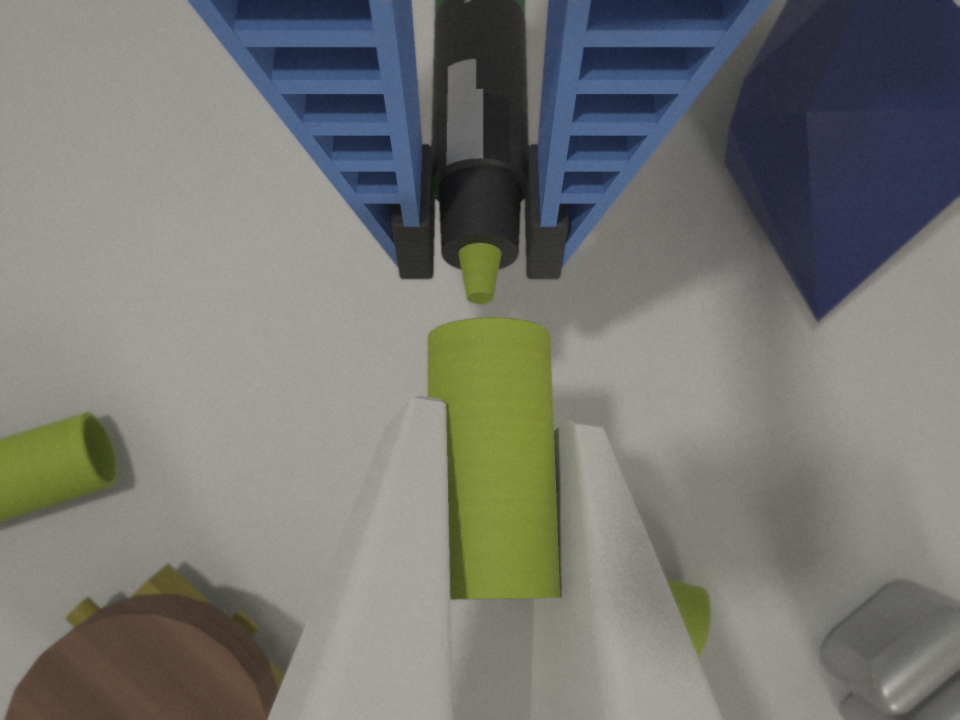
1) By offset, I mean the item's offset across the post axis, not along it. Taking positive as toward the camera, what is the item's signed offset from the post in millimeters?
+10.2 mm
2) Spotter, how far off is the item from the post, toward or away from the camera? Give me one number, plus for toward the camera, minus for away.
+10.2 mm
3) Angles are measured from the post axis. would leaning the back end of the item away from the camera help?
no
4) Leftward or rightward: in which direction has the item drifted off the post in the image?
Rightward
